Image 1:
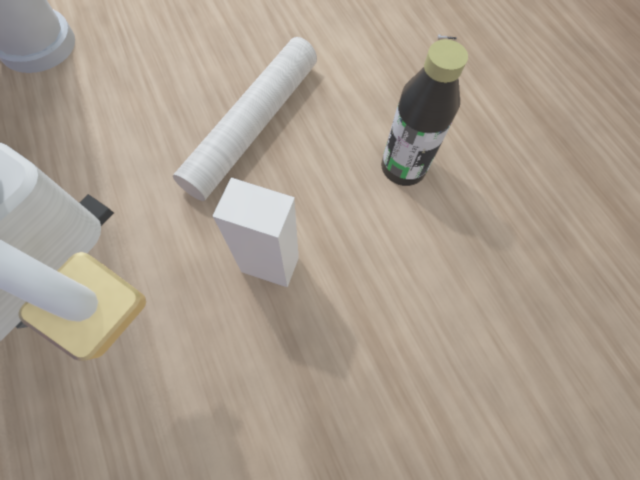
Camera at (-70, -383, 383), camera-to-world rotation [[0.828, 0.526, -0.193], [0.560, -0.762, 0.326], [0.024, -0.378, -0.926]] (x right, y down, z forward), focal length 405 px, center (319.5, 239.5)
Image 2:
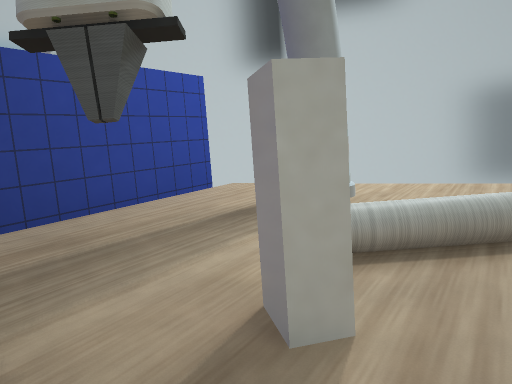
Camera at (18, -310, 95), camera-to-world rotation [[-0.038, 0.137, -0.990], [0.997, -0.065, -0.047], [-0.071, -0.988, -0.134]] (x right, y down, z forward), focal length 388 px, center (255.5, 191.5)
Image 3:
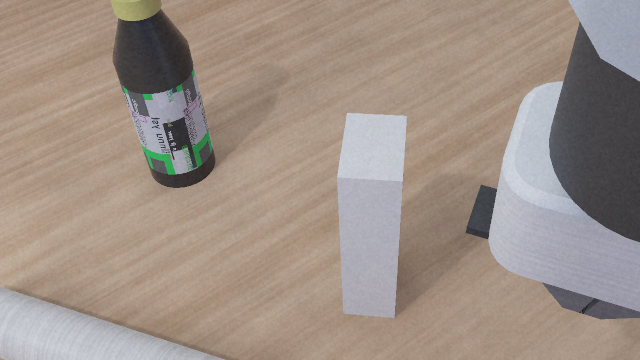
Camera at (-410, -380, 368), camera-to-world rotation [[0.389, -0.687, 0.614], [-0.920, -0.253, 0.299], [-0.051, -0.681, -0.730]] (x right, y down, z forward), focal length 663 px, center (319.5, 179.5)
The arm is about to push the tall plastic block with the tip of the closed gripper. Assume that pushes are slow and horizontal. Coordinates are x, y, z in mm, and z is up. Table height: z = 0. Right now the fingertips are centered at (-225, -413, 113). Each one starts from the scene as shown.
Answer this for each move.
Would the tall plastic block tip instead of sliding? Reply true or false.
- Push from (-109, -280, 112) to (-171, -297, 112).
true
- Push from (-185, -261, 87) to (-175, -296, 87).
true
